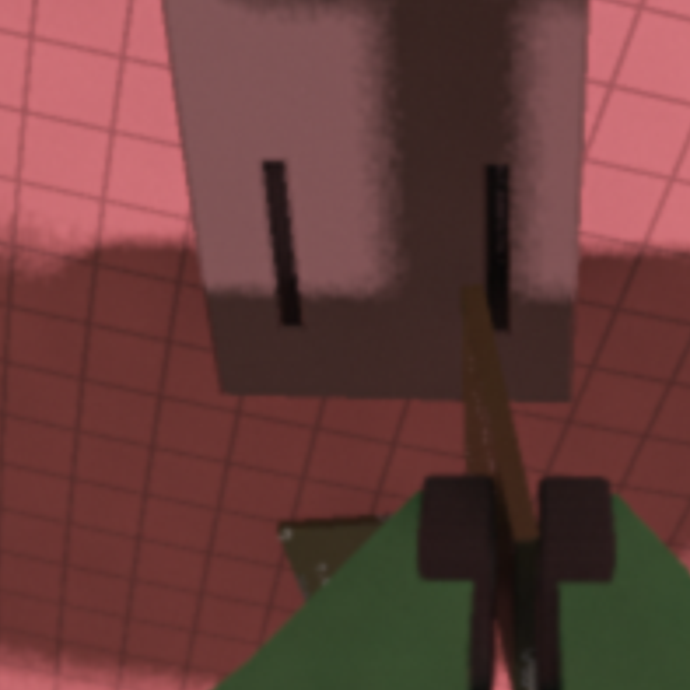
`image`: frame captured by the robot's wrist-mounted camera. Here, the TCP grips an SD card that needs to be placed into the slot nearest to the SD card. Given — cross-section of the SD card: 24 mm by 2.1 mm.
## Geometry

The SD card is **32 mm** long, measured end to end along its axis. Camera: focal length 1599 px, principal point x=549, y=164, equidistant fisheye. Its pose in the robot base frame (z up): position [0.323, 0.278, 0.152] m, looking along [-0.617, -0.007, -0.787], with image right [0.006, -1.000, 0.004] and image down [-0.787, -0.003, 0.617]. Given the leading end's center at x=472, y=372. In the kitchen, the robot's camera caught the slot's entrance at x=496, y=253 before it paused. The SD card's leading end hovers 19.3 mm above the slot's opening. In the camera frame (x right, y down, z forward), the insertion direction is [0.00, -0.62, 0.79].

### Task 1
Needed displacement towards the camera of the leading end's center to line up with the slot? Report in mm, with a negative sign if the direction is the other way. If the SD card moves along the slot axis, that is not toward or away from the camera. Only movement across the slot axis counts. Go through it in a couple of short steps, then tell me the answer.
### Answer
Leading end at x=472, y=372, slot at x=496, y=253
Gap along the axis ≈ 19.3 mm
Pushed straight in, it lands at x=478, y=246
Its miss has a component of 6.5 px towards the camera
Scale that way ≈ 6.85 px/mm
Offset = 6.5 / 6.85 = 0.9 mm
=> -0.9

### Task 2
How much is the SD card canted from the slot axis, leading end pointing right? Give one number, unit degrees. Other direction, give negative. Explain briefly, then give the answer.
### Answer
Leading end at x=472, y=372
30 mm back along its center line: x=521, y=608
If it were straight, that would be at x=462, y=615
The difference has a component of 59.2 px right
At about 11.43 px/mm, that's 59.2 / 11.43 = 5.2 mm
Its back end leans asin(5.2 / 30) = 10° that way, so its leading end points left
=> -10

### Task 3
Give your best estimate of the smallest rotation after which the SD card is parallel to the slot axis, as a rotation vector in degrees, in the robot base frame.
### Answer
[-10, -1, 0]

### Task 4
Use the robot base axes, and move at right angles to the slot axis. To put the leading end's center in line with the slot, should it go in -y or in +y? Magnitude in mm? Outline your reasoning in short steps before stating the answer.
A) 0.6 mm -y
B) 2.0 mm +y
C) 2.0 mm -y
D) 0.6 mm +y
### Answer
Move right ≈ 2.0 mm, along [-0.05, -1.00, 0.00]
Move away from the camera ≈ 0.9 mm, along [-1.00, 0.05, 0.00]
y: 2.0 × -1.0 + 0.9 × 0.05 = -2.0 mm
=> C

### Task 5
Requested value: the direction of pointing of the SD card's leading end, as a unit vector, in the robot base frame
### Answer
[-0.01, 0.17, -0.98]

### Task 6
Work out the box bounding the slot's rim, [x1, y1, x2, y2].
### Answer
[484, 166, 508, 333]

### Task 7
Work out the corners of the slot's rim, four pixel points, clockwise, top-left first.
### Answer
x=484, y=166, x=508, y=166, x=506, y=333, x=485, y=333

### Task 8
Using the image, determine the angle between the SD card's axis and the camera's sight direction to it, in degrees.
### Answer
45°

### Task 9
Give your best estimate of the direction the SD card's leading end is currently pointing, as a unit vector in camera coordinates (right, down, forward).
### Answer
[-0.18, -0.60, 0.78]
